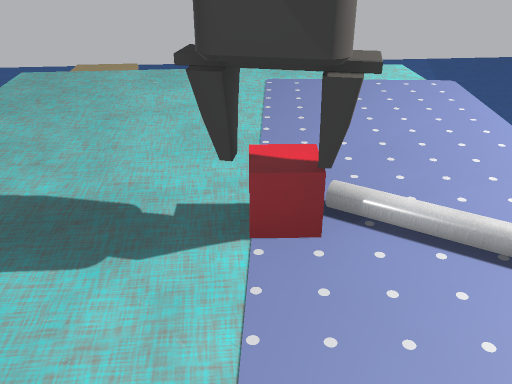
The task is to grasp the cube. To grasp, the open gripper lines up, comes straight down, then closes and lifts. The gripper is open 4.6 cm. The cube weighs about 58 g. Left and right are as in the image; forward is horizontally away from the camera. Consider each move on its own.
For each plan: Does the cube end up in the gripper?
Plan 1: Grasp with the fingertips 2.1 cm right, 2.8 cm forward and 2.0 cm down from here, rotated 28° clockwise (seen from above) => No
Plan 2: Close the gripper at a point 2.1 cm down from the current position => No
